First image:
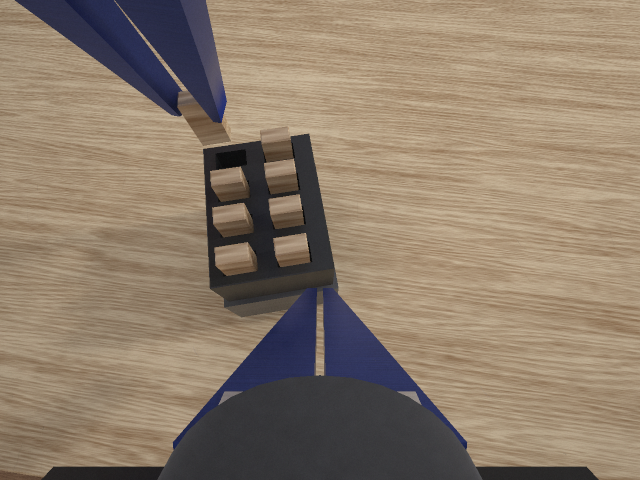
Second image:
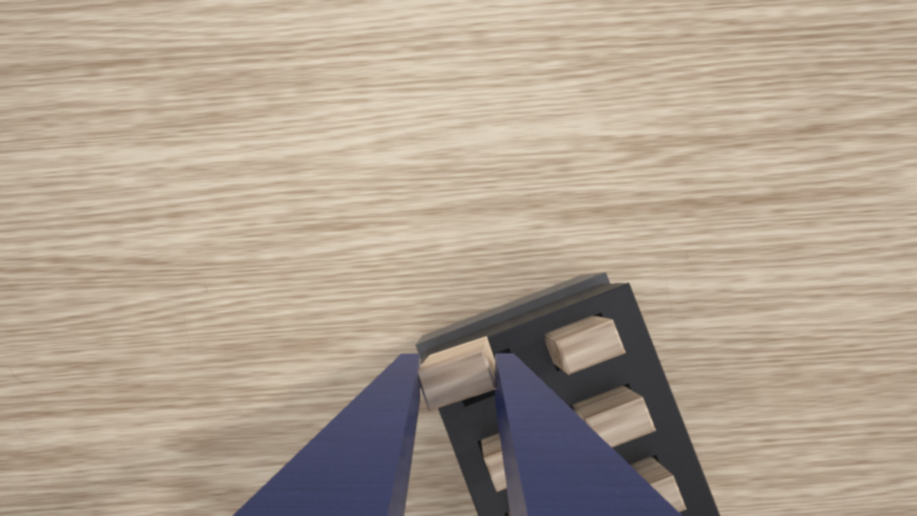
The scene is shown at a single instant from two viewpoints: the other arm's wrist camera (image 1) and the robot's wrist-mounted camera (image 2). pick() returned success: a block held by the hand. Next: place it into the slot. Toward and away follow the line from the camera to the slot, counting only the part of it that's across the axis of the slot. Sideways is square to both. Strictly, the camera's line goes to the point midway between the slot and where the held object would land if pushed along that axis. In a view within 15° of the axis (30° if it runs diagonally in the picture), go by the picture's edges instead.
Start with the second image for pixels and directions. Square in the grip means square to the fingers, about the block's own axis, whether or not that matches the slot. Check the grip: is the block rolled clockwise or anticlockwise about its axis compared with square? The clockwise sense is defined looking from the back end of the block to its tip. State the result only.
anticlockwise

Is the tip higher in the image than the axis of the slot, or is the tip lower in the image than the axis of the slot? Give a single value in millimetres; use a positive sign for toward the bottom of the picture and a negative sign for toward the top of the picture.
-7.0

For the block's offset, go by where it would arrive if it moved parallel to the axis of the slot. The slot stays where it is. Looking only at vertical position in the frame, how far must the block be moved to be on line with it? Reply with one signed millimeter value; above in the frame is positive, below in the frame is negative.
-7.0 mm

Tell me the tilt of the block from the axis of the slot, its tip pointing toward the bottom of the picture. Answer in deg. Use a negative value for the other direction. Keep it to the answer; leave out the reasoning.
-0.9

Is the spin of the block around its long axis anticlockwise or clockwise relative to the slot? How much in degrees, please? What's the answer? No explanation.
2.3° clockwise

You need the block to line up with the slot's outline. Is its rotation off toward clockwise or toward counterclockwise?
It's off toward clockwise.

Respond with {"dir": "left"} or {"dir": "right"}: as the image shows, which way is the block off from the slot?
{"dir": "left"}

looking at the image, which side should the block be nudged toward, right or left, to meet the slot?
right

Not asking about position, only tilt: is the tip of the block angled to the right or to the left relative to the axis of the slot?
right

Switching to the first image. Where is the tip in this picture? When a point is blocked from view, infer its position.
(217, 137)

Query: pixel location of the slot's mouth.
(231, 159)

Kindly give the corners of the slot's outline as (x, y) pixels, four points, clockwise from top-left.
(215, 153), (245, 149), (247, 165), (216, 169)

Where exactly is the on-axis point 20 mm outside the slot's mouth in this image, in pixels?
(223, 142)

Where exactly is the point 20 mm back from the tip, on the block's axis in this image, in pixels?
(206, 117)

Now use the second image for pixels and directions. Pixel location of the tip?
(463, 361)

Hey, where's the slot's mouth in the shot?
(486, 377)

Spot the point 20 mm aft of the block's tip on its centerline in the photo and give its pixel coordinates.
(459, 370)

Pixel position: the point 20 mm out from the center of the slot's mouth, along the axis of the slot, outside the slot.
(489, 385)

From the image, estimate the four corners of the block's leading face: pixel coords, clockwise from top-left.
(433, 356), (485, 339), (494, 367), (442, 384)

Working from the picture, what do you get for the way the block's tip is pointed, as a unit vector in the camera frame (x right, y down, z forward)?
[0.07, 0.03, 1.00]

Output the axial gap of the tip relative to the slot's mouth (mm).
13.7

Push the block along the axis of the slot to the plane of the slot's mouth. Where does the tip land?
(463, 357)

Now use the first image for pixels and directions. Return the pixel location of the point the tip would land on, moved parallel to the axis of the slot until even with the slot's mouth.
(223, 149)
